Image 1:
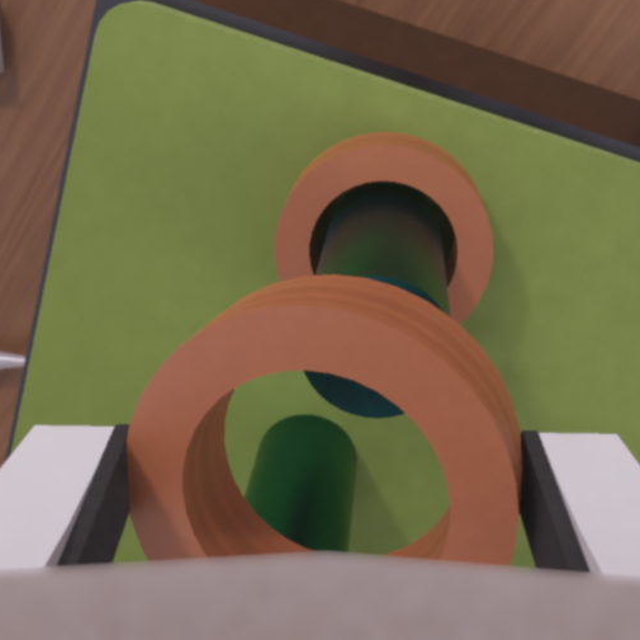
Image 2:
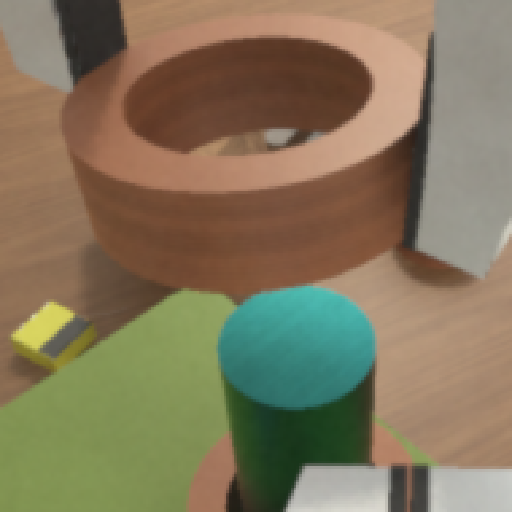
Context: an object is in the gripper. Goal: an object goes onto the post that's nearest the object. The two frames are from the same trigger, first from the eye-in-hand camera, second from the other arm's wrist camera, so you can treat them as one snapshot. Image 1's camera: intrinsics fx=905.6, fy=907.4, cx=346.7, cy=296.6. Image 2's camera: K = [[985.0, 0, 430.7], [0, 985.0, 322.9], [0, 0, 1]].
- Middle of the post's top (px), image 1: [376, 349]
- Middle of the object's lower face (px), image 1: [340, 448]
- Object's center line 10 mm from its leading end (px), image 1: [314, 497]
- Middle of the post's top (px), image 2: [297, 343]
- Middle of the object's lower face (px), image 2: [265, 188]
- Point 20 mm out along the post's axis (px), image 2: [290, 220]
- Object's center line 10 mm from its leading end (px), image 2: [250, 98]
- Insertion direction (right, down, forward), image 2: [-0.07, 0.64, 0.76]
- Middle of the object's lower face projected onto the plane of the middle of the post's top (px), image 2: [277, 335]
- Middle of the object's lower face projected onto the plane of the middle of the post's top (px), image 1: [353, 348]

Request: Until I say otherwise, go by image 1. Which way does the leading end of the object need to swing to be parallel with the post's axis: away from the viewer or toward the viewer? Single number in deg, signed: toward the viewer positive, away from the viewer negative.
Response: 5

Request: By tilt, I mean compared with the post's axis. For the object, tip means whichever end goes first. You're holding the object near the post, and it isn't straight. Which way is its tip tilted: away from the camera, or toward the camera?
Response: away

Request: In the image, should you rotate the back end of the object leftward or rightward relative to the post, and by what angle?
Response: Rightward, 9°

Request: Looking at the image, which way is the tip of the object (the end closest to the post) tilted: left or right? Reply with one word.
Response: right
